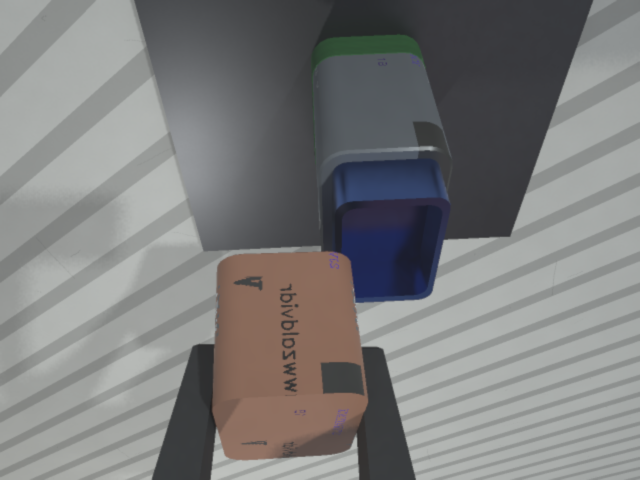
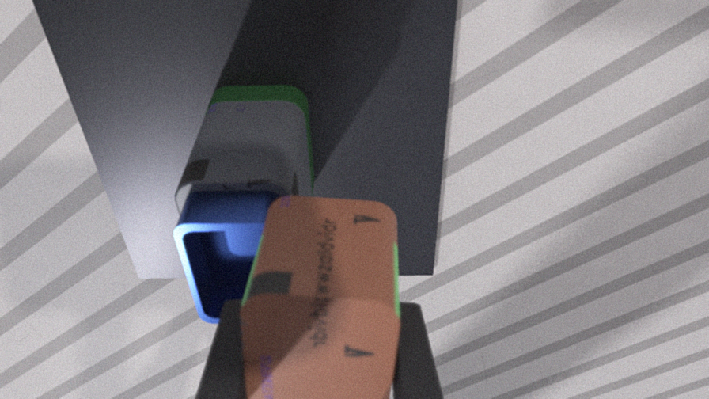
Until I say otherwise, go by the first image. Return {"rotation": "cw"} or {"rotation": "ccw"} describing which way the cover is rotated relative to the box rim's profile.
{"rotation": "cw"}

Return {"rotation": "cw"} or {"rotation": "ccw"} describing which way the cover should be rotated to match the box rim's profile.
{"rotation": "ccw"}

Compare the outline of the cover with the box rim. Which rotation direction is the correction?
Counterclockwise

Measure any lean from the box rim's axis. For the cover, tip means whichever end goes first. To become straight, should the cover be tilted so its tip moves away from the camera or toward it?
It should be tilted so its tip moves away from the camera.

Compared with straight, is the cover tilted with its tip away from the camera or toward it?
It's tilted with its tip toward the camera.

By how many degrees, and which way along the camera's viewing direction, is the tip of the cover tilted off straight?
5.9° toward the camera

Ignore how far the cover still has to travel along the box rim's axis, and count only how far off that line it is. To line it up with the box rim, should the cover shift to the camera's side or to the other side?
the camera's side

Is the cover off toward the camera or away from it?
away

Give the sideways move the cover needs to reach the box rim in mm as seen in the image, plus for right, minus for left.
+26.6 mm

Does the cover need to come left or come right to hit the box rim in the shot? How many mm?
Right, 26.6 mm
